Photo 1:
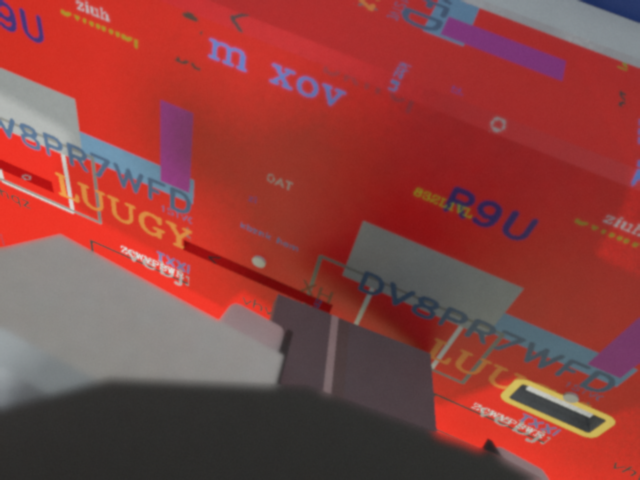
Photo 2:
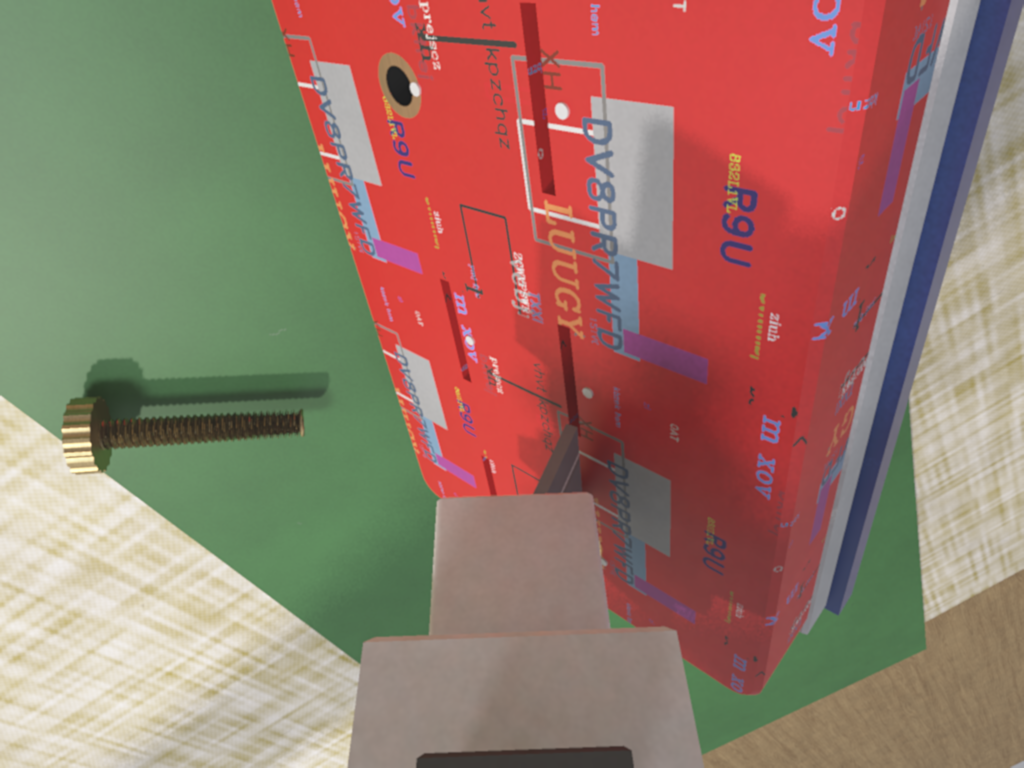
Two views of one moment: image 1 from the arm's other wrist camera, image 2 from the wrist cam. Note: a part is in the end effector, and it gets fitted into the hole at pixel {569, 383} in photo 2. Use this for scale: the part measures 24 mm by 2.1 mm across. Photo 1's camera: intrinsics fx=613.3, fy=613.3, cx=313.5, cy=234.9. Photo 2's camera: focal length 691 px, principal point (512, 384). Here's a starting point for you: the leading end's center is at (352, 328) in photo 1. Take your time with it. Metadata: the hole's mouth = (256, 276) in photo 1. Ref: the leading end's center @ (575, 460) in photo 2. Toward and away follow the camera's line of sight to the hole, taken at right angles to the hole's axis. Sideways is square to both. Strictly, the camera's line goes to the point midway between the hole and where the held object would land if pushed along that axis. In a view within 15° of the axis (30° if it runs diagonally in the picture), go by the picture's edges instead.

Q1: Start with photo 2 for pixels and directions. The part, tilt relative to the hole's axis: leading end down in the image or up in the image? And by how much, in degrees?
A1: Up, 19°

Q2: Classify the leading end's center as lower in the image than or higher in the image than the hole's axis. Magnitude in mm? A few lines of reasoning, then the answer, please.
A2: Leading end at (575, 460), hole at (569, 383)
Gap along the axis ≈ 2.3 mm
Pushed straight in, it lands at (582, 452)
Its miss has a component of 59.7 px down in the image
Scale that way ≈ 5.56 px/mm
Offset = 59.7 / 5.56 = 10.7 mm
=> Lower, 10.7 mm

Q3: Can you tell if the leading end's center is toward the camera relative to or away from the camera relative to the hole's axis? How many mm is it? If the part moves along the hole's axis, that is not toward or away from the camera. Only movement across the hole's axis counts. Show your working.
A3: Photo 2: leading end at (575, 460), hole at (569, 383)
Photo 1: leading end at (352, 328), hole at (256, 276)
Let g be the gap along the axis, d the offset away from photo 2's camera, and s the offset downward in photo 2
s ≈ 10.7 mm
In photo 2 it looks 8.5 mm out along the axis: 0.82 g + 0.57 d - 0.03 s = 8.5
In photo 1 it looks 15.7 mm across the axis (right is positive): 0.9 d + 0.43 s = 15.7
Solving: g = 2.2 mm, d = 12.3 mm
=> Away, 12.3 mm

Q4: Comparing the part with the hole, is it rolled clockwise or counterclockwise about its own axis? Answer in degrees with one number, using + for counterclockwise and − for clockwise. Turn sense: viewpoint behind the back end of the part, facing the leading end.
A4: -9
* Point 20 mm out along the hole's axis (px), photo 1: (191, 388)
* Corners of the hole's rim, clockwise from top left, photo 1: (183, 239), (333, 305), (329, 314), (183, 250)
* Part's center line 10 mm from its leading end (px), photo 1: (349, 380)
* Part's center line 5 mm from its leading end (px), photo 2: (565, 482)
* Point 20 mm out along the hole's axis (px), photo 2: (491, 451)
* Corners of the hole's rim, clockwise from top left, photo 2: (557, 323), (569, 328), (581, 437), (570, 431)
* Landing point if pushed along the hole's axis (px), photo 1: (358, 315)
